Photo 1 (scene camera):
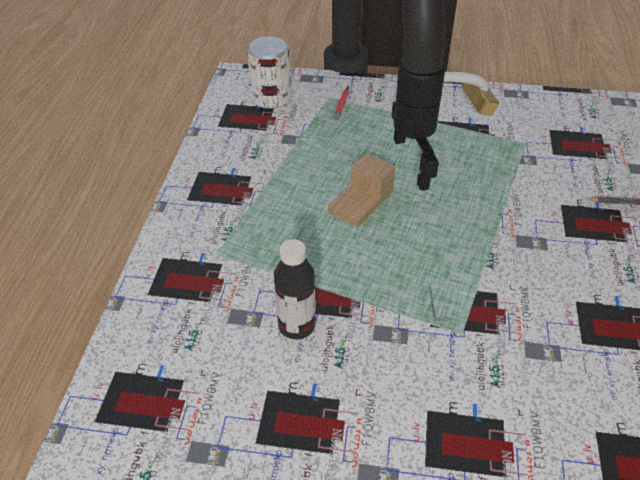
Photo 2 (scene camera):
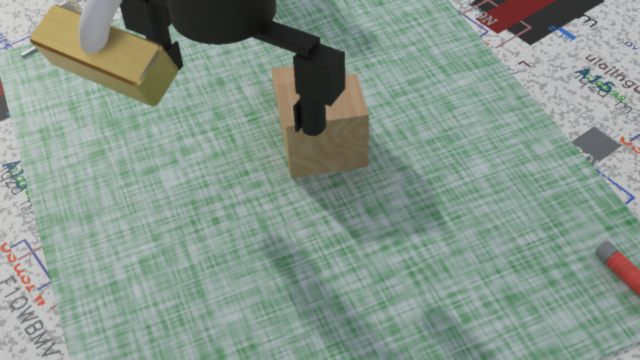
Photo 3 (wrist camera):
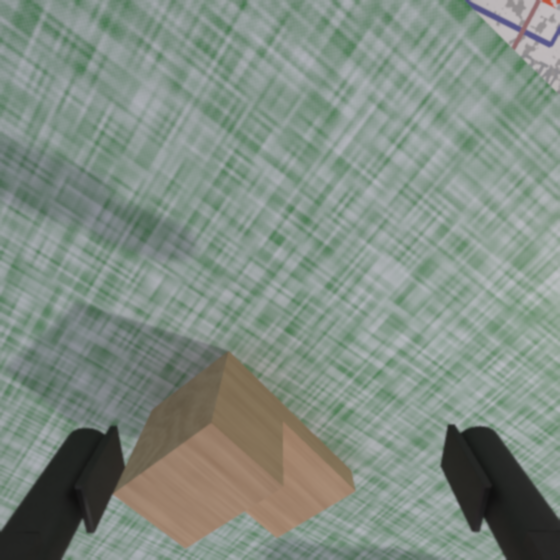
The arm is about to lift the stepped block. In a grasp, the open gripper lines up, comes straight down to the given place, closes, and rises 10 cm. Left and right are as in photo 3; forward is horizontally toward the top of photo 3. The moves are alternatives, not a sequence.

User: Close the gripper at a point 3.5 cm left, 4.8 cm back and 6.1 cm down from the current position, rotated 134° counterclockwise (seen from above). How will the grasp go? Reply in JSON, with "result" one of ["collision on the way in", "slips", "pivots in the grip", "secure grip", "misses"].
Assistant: {"result": "secure grip"}

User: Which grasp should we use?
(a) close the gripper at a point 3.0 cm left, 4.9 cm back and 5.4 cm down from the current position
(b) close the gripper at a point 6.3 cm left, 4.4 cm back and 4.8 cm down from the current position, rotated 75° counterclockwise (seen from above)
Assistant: (a)

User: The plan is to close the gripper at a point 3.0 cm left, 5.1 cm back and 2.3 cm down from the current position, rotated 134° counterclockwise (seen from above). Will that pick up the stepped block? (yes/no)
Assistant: no

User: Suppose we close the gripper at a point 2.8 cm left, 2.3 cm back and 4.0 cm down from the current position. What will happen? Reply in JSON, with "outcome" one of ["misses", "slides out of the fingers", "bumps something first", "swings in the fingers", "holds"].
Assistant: {"outcome": "slides out of the fingers"}

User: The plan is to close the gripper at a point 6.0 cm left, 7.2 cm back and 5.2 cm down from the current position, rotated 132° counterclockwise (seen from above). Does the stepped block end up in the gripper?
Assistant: No

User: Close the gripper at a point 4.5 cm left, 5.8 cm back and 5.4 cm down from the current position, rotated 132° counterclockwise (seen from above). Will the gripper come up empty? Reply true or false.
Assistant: false

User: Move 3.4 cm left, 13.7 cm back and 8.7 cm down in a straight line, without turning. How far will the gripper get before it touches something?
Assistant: About 4.8 cm

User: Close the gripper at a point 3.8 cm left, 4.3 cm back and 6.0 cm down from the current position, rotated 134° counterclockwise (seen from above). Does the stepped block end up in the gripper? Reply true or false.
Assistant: true

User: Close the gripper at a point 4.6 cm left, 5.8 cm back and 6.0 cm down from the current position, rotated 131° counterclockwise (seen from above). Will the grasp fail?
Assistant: No.

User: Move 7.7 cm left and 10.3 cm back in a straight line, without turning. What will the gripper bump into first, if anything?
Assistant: Nothing

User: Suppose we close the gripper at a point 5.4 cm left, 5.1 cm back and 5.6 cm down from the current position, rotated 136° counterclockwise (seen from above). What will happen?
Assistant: It's held firmly, and lifts cleanly.

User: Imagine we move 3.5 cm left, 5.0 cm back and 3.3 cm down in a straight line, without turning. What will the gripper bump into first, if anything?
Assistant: Nothing

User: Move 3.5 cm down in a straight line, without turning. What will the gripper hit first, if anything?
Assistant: Nothing
